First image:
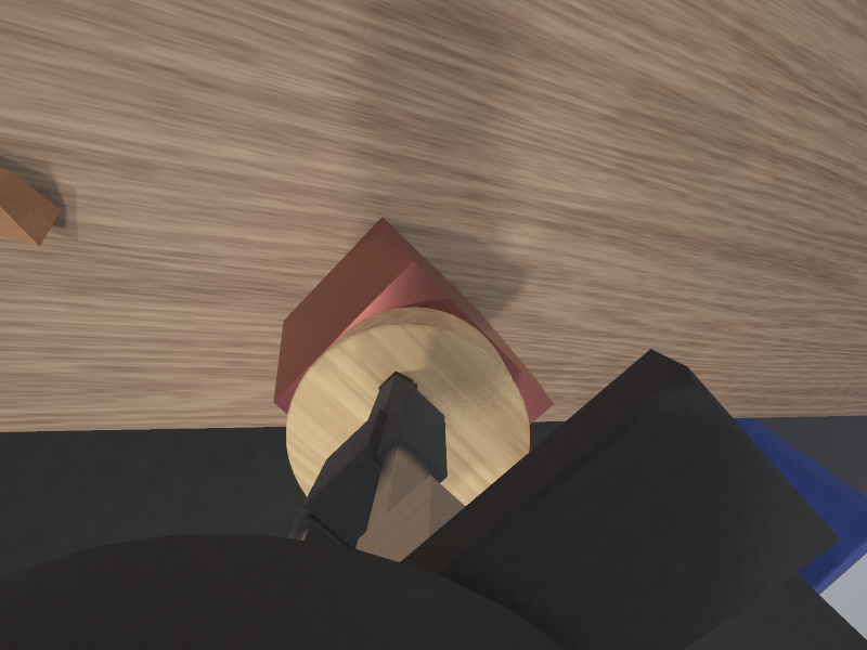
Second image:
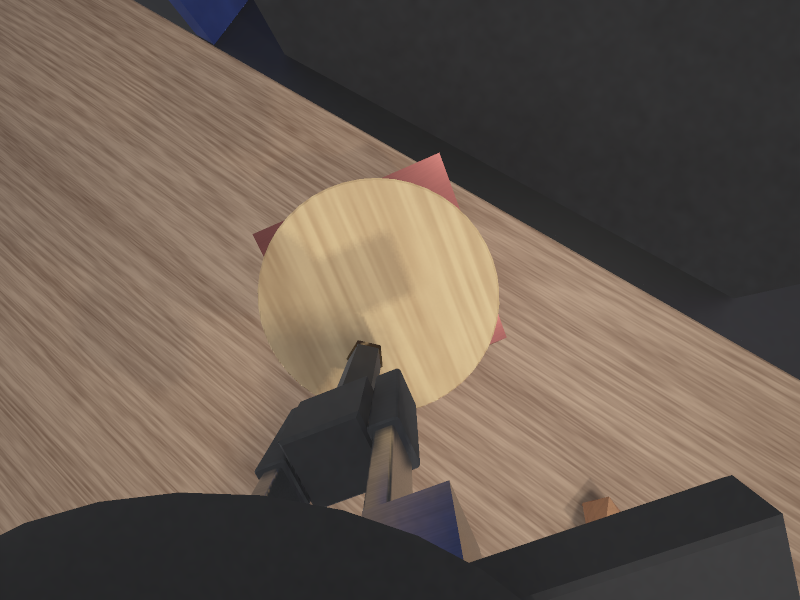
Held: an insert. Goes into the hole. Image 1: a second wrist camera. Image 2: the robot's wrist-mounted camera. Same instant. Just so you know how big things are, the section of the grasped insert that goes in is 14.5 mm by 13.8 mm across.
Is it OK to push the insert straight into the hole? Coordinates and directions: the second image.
Yes. It's lined up and straight, so push it straight in.
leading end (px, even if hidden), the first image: (398, 391)
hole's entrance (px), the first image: (399, 390)
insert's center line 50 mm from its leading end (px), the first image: (380, 462)
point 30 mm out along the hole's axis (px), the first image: (390, 425)
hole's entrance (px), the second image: (365, 357)
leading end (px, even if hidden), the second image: (365, 358)
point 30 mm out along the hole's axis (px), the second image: (357, 389)
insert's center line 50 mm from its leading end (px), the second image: (347, 422)
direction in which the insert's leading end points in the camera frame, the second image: [-0.01, -0.22, 0.98]
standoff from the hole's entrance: 0.1 cm
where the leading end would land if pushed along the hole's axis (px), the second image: (365, 357)
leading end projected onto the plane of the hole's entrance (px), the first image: (399, 390)
